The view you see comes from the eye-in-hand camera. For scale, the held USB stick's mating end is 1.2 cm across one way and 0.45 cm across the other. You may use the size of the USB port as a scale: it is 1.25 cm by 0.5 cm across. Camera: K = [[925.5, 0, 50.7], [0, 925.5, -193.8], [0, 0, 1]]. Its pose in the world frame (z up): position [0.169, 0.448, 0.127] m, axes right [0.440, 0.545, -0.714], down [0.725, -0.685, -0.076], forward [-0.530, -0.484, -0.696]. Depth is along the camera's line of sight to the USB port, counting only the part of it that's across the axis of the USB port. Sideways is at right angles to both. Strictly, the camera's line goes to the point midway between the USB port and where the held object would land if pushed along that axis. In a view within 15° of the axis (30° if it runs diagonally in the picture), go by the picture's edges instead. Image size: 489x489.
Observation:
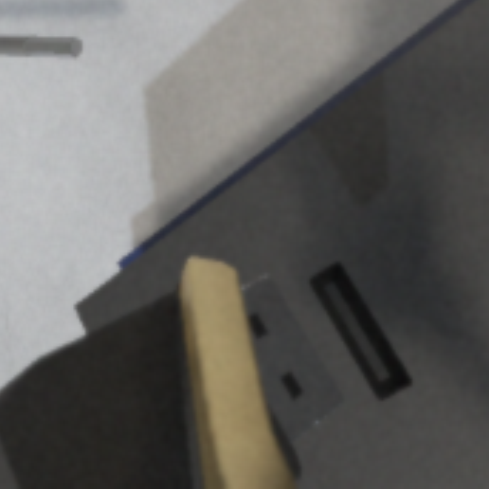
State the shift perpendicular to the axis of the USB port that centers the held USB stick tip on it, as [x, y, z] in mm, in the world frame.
[2.0, -0.4, 0.0]
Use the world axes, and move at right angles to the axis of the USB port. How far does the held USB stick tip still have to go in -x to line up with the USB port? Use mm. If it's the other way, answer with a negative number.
-2.0
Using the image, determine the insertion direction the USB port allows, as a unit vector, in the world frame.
[0.00, 0.00, -1.00]
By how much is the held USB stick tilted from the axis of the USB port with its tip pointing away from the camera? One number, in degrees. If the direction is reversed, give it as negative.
-1
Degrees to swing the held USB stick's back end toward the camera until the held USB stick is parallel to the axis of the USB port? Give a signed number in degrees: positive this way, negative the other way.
1
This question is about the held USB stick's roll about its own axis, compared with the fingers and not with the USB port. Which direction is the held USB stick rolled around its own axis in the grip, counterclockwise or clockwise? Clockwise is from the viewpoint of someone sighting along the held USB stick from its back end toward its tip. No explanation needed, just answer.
Clockwise
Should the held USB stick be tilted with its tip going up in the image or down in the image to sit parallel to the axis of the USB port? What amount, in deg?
Down, 1°
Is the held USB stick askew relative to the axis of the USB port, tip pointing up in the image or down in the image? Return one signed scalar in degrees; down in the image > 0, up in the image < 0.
-1
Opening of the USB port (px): [358, 329]
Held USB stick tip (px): [291, 343]
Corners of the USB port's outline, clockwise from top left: [306, 279], [338, 259], [415, 383], [379, 402]
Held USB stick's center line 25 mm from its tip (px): [118, 456]
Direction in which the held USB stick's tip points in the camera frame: [0.72, 0.05, 0.70]
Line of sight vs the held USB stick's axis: 40°
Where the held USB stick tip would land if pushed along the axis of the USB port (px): [349, 308]
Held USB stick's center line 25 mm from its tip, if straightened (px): [119, 450]
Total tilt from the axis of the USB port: 1°
